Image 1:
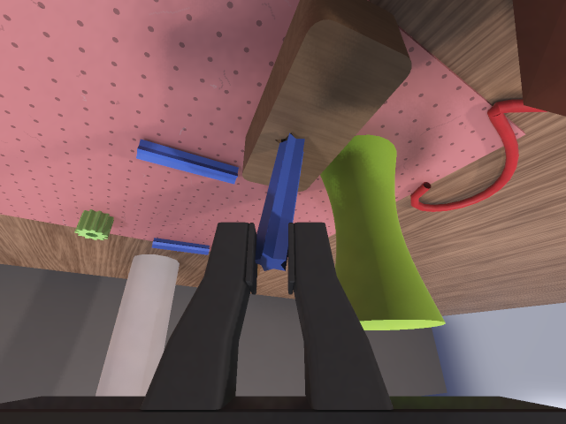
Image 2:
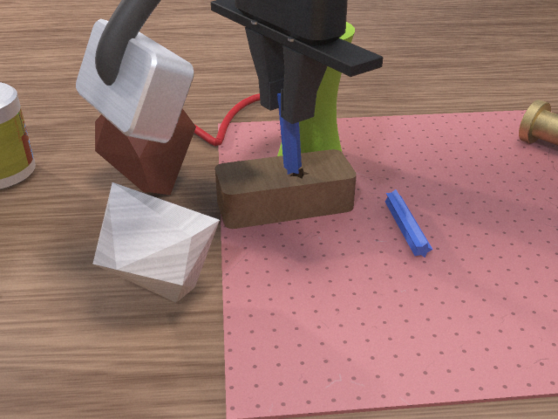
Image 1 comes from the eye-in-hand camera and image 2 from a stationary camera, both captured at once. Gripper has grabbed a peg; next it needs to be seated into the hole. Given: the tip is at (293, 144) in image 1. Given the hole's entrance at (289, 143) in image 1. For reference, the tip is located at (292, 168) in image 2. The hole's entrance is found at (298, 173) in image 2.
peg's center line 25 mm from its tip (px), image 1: (285, 183)
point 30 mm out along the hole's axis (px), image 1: (290, 198)
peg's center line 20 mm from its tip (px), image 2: (291, 146)
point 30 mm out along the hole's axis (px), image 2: (299, 133)
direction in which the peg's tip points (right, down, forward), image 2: [0.07, 0.67, 0.74]
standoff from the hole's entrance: 4.0 mm
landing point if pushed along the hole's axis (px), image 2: (292, 174)
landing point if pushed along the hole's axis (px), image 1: (293, 137)
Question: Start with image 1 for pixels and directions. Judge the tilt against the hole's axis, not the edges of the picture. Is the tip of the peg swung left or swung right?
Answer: It's swung right.
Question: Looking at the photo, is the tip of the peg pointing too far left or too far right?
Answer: It's pointing too far right.
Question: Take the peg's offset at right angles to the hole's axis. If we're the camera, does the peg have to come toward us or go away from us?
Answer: away from us
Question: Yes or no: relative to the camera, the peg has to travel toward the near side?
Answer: No
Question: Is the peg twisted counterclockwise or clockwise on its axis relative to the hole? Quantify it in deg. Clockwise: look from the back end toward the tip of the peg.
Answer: 22° counterclockwise
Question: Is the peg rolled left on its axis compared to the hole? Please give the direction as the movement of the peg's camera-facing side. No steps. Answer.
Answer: yes
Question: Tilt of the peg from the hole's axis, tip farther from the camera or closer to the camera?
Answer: farther
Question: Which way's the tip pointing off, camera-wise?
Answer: Away from the camera.
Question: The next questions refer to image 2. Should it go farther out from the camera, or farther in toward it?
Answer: Farther out from the camera, 1.2 mm.
